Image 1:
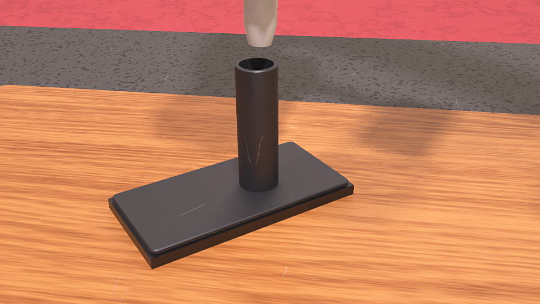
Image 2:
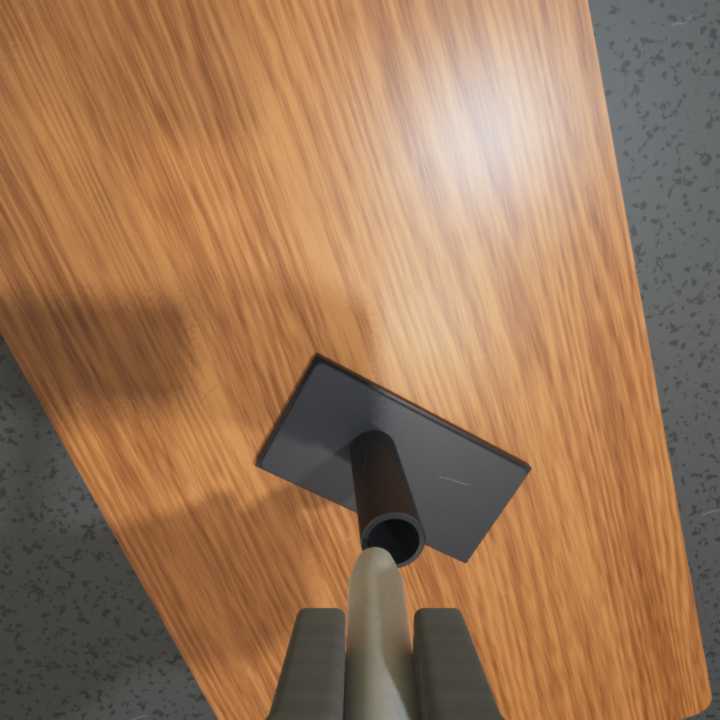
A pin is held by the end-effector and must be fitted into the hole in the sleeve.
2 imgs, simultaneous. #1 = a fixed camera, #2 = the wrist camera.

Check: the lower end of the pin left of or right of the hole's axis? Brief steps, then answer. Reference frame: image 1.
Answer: Leading end at x=260, y=44, hole at x=256, y=63
Gap along the axis ≈ 6.5 mm
Pushed straight in, it lands at x=260, y=59
Its miss has a component of 4.1 px right
Scale that way ≈ 2.41 px/mm
Offset = 4.1 / 2.41 = 1.7 mm
Final answer: Right
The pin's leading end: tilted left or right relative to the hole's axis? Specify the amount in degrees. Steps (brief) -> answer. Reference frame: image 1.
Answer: Leading end at x=260, y=44
10 mm back along its center line: x=260, y=19
If it were straight, that would be at x=259, y=20
The difference has a component of 0.8 px right
At about 2.46 px/mm, that's 0.8 / 2.46 = 0.3 mm
Its tail end leans asin(0.3 / 10) = 2° that way, so its leading end points left
Final answer: Left, 2 deg
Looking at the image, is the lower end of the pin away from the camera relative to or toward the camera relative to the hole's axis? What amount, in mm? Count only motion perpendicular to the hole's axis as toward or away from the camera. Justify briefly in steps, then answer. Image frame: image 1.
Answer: Image 1: leading end at x=260, y=44, hole at x=256, y=63
Image 2: leading end at x=374, y=562, hole at x=393, y=542
Let g be the gap along the axis, d the offset away from image 1's camera, and s the offset to the right in image 1
s ≈ 1.7 mm
In image 1 it looks 8.0 mm out along the axis: 0.94 g + 0.34 d = 8.0
In image 2 it looks -6.0 mm across the axis (right is positive): -0.95 d - 0.3 s = -6.0
Solving: g = 6.4 mm, d = 5.8 mm
Final answer: Away, 5.8 mm
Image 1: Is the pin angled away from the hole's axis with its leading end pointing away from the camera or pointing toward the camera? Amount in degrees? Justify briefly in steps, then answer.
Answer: If it were straight, the pin would be seen about 72° from end-on
It's seen about 76° from end-on
Its tail end leans 76 - 72 = 4° away from the camera, so its leading end points toward the camera
Final answer: Toward, 4 deg
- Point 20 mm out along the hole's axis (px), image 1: x=255, y=15
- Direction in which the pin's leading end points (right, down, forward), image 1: [-0.02, 0.91, 0.41]
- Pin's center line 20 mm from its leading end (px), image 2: x=377, y=622
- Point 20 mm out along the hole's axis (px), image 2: x=405, y=594
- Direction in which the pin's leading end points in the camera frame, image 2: [0.00, -0.27, 0.96]
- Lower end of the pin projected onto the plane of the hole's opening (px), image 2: x=372, y=547
